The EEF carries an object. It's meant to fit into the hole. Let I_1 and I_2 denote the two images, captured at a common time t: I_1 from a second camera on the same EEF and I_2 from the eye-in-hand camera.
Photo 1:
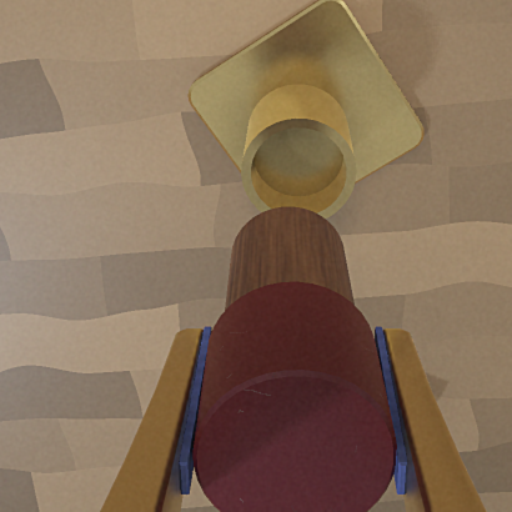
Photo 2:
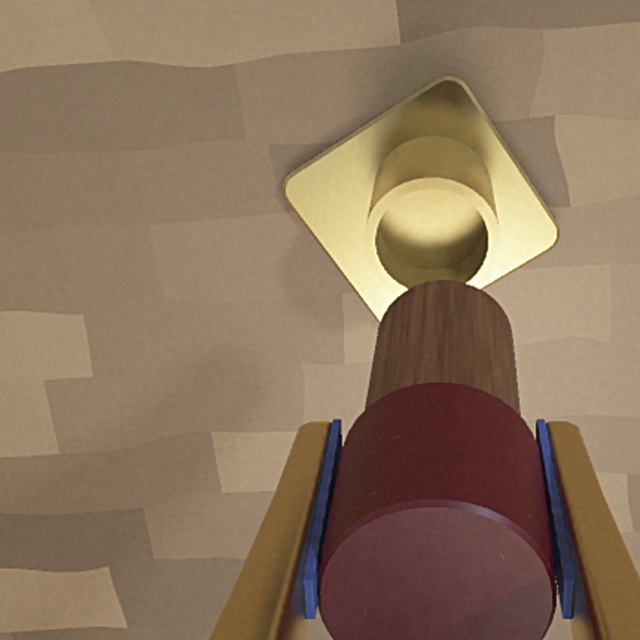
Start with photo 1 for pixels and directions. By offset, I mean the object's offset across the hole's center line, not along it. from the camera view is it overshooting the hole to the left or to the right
to the left
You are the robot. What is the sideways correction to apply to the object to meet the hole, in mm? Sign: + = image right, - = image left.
+2.1 mm
